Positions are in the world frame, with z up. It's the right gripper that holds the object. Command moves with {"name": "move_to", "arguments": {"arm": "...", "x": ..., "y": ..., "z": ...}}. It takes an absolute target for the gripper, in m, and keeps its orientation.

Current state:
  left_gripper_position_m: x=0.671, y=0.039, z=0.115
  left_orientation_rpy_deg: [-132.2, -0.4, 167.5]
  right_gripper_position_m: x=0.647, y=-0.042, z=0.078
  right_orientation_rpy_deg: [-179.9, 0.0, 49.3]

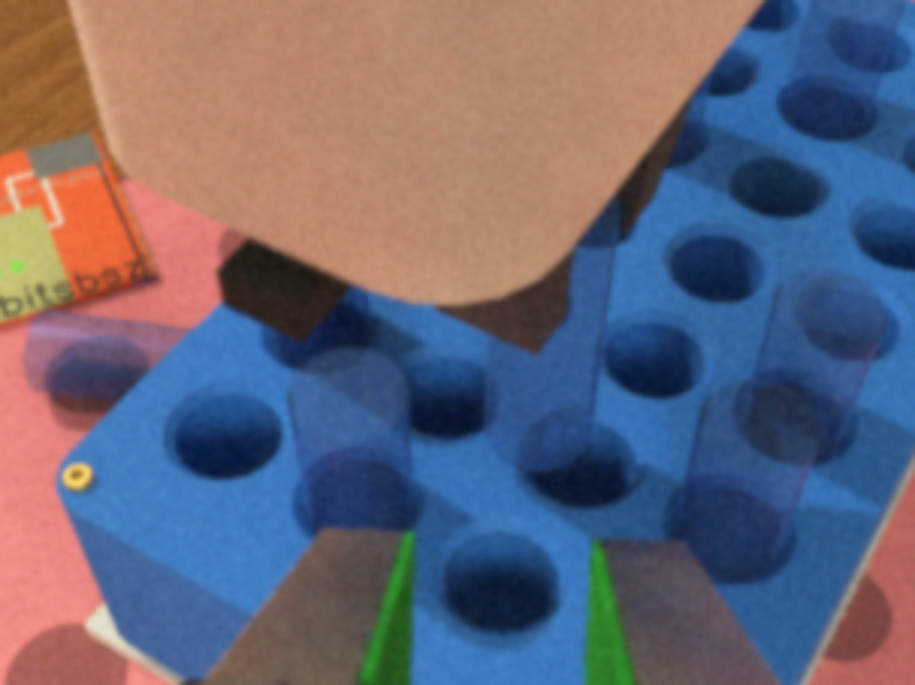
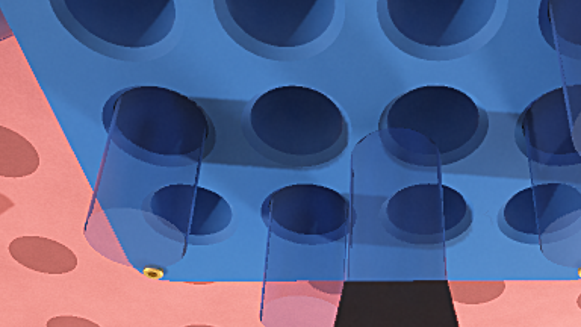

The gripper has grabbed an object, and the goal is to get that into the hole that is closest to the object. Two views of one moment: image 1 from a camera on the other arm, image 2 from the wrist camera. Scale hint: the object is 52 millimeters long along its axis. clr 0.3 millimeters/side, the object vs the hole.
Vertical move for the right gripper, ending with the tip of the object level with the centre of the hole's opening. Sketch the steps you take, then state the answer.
Now at x=0.647, y=-0.042, z=0.078
Move by x=0.000, y=0.000, z=-0.005
x: 0.647 + 0.000 = 0.647
y: -0.042 + 0.000 = -0.042
z: 0.078 - 0.005 = 0.073
=> {"name": "move_to", "arguments": {"arm": "right", "x": 0.647, "y": -0.042, "z": 0.073}}
